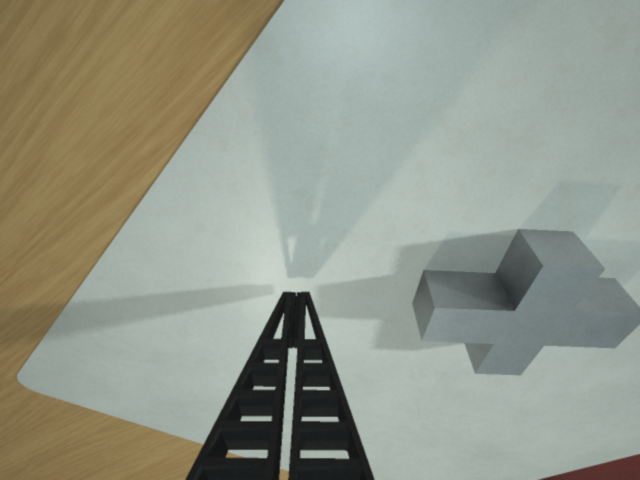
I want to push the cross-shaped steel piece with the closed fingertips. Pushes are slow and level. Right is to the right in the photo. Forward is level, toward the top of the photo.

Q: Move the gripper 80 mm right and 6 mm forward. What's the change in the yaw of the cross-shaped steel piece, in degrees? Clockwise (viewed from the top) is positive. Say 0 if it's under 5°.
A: 9

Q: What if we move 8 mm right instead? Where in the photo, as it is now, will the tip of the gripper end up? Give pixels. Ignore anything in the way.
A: [315, 296]

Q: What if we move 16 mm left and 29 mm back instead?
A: [267, 335]
